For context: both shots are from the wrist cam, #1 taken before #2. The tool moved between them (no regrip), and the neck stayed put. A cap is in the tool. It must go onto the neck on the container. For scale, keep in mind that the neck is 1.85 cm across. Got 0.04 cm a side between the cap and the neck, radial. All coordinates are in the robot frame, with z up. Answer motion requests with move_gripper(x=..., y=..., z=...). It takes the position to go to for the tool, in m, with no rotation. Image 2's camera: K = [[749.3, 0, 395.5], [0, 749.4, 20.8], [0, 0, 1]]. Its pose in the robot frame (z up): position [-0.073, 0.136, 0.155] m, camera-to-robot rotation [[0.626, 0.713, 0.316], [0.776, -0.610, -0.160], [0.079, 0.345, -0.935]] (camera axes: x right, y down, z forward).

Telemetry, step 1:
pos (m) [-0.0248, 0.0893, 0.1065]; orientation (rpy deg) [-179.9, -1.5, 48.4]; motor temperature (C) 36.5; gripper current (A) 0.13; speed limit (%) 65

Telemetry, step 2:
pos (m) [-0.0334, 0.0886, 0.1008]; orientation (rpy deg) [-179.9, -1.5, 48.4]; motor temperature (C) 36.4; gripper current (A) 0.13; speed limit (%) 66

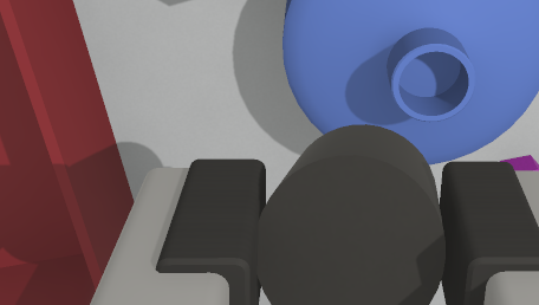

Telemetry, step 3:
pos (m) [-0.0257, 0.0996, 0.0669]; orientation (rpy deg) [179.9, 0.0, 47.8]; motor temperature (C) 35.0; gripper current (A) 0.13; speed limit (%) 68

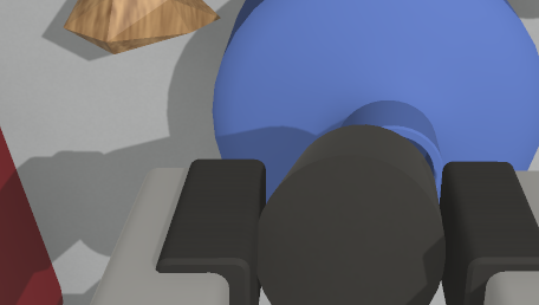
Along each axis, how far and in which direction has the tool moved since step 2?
[0.0077, 0.0110, -0.0339]

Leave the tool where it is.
move_gripper(x=-0.0257, y=0.0996, z=0.0669)
